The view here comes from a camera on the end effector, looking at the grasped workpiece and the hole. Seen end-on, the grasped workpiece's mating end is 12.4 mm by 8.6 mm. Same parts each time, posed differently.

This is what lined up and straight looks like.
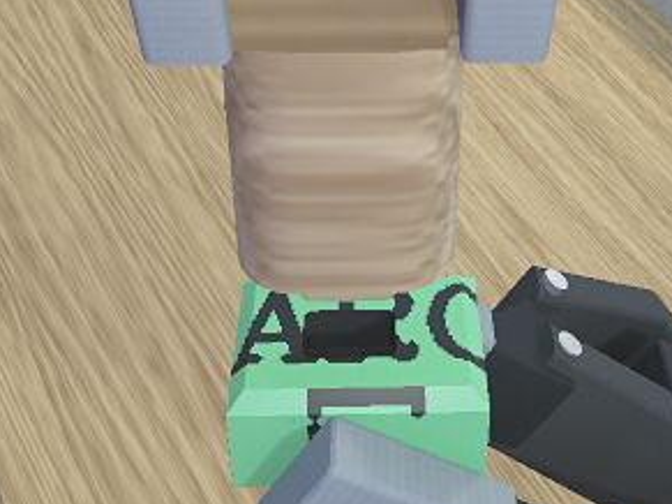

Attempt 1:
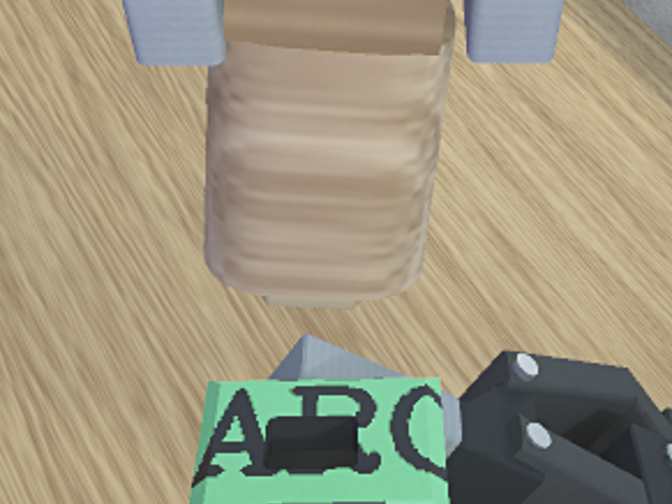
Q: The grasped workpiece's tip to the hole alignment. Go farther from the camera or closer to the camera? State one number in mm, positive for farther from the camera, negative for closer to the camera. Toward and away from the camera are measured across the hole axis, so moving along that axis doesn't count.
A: -6.4
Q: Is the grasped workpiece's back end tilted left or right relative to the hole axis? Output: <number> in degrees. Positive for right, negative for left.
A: 5
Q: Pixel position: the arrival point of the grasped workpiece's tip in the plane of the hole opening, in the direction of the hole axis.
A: (316, 404)
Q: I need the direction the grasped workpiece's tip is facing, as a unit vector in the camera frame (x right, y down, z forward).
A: [-0.11, 0.87, 0.48]

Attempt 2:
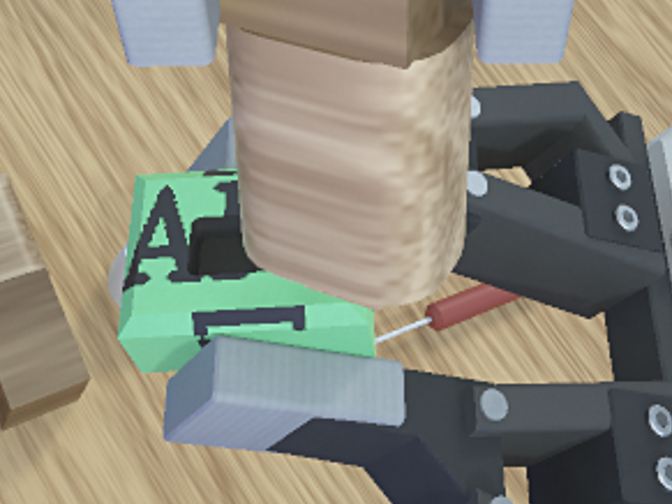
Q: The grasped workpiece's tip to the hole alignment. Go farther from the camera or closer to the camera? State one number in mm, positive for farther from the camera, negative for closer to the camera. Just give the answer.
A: 12.8
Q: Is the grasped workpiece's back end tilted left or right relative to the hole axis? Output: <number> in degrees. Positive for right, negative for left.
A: 11
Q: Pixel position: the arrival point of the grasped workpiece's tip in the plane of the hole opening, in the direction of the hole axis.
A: (357, 292)
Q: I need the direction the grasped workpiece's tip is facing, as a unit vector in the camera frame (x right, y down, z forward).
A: [-0.02, 0.86, 0.51]

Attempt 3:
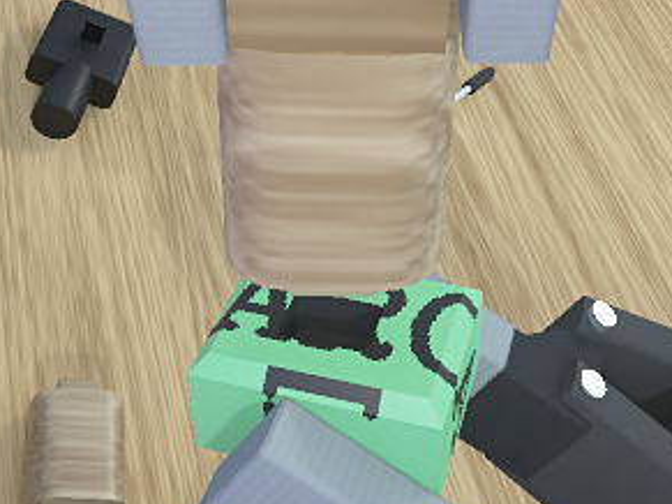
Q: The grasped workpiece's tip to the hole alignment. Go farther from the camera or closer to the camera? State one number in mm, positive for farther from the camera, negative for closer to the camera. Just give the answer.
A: -1.9
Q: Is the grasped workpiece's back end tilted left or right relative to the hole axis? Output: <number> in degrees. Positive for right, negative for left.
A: 2
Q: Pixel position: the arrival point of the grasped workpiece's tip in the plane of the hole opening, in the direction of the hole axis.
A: (334, 309)
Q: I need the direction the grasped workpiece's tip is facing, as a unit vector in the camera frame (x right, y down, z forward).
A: [-0.05, 0.85, 0.53]

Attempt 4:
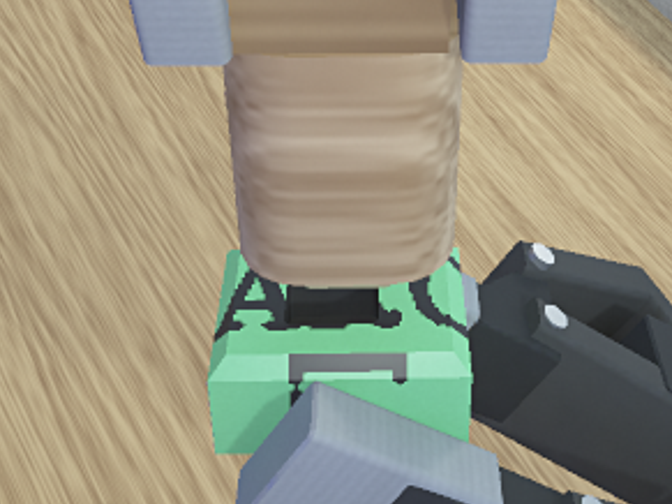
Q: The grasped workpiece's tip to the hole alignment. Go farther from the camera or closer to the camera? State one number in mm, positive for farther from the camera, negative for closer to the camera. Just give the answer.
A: -0.2
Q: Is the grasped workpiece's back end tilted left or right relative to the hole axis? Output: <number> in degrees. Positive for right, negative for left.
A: 0
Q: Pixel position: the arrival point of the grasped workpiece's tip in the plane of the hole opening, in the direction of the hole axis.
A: (349, 299)
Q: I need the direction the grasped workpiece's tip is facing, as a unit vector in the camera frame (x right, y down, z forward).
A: [-0.02, 0.83, 0.56]
